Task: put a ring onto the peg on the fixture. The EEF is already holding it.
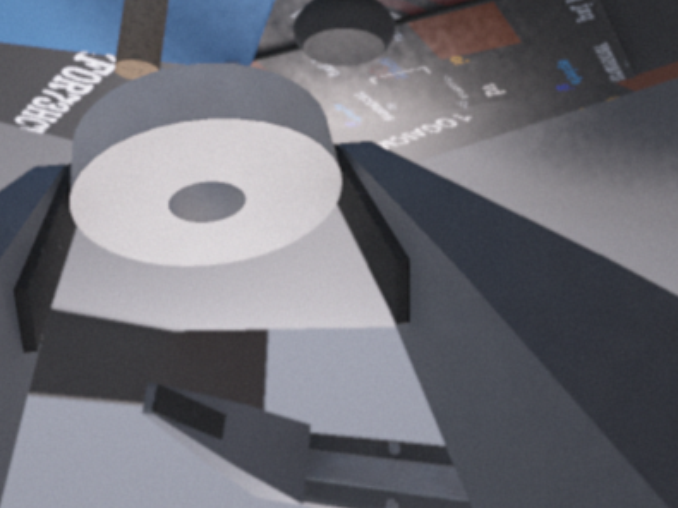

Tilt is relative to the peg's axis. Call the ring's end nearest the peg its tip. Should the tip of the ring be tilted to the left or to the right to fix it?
The tip should be tilted to the right.
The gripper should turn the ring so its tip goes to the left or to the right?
So the tip goes to the right.
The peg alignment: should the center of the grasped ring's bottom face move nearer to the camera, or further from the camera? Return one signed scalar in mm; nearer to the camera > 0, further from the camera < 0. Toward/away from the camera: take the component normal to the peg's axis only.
-9
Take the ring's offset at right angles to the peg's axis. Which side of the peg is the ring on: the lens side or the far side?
the lens side
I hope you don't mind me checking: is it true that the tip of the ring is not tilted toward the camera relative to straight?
Yes
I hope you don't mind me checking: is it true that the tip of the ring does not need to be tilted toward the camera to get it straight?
No
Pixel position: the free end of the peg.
[136, 70]
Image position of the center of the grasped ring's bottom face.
[201, 148]
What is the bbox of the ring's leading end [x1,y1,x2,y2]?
[72, 61, 328, 214]
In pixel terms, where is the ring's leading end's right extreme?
[324, 148]
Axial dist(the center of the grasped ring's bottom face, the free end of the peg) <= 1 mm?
No
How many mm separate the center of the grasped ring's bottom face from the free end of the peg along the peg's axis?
17 mm
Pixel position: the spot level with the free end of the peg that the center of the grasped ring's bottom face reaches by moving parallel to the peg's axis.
[210, 57]
